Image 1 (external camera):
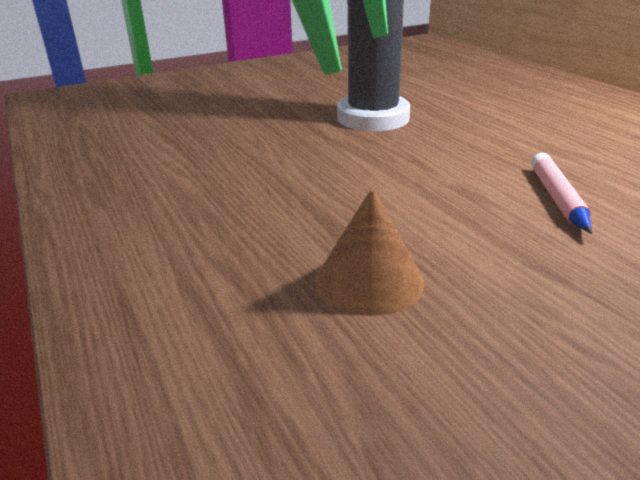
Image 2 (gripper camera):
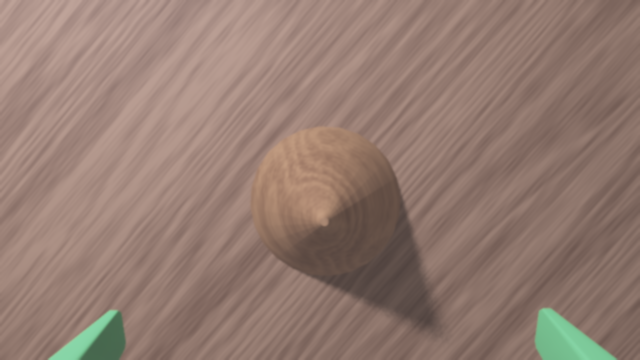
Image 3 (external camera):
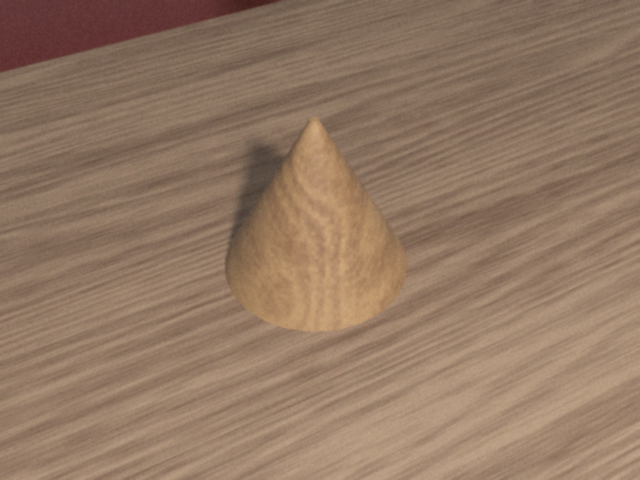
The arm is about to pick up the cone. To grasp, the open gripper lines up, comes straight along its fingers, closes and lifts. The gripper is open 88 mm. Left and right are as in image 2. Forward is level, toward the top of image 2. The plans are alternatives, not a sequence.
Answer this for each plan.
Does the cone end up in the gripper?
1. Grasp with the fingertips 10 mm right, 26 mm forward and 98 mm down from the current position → No
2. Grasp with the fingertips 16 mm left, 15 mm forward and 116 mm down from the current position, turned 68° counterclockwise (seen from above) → No
